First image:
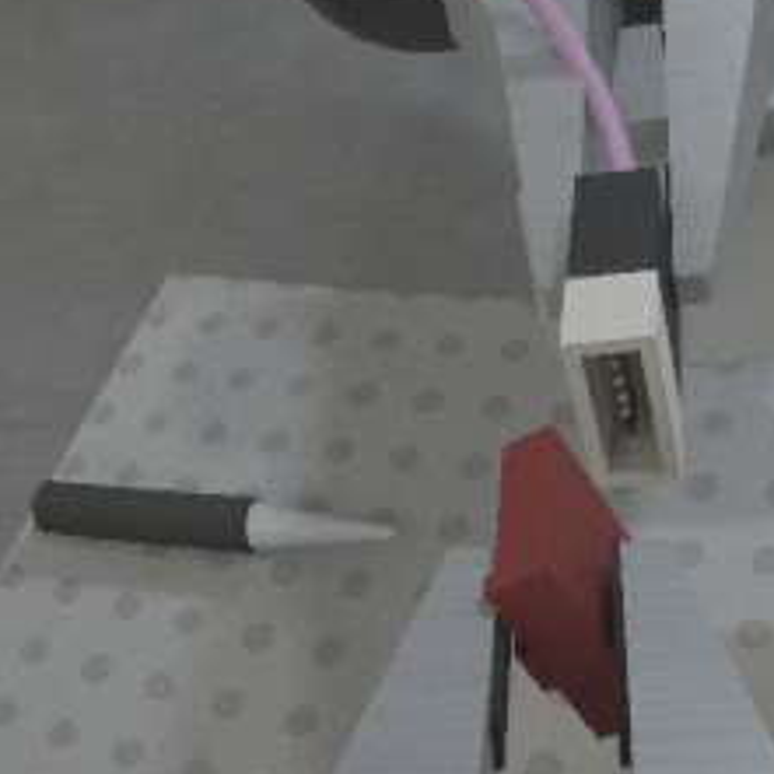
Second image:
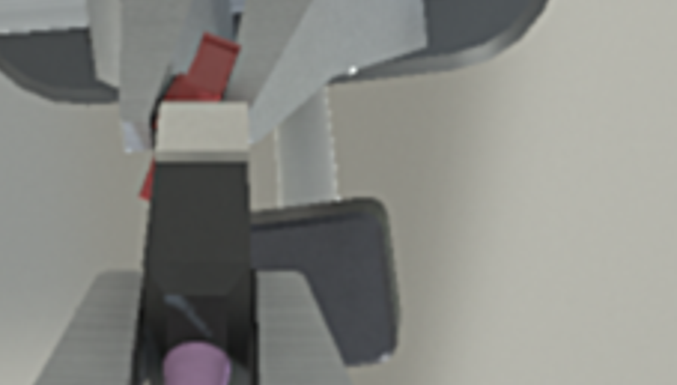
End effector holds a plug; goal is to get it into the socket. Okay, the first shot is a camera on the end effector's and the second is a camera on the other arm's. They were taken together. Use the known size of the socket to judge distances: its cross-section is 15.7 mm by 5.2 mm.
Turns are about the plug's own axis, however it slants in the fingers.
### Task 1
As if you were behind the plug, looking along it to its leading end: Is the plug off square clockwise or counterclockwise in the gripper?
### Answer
Counterclockwise

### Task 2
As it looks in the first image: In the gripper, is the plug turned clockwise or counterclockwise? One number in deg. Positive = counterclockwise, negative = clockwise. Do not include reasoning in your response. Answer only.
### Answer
26.8

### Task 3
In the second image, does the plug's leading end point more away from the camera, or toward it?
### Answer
Toward

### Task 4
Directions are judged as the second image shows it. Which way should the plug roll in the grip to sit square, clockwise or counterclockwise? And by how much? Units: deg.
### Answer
Counterclockwise, 26.8°

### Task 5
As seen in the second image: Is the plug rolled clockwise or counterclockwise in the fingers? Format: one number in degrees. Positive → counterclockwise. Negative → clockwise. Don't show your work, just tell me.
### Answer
-26.8
